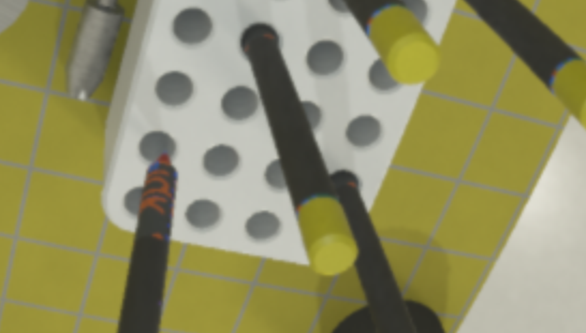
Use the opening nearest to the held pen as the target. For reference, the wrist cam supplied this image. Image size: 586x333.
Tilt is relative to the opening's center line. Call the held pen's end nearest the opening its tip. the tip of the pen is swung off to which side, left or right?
right

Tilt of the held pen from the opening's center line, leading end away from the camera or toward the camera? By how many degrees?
Away, 1°

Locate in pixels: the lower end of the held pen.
(165, 152)

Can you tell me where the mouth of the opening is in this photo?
(157, 148)

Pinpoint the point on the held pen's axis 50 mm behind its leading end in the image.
(149, 260)

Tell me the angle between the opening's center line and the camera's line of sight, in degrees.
30°

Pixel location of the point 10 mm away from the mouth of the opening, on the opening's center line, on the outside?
(158, 167)

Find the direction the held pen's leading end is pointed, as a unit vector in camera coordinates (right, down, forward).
[0.12, -0.46, 0.88]

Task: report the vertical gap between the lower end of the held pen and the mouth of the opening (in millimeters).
1.3 mm

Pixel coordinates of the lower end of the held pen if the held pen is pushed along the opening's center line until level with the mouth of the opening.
(165, 149)
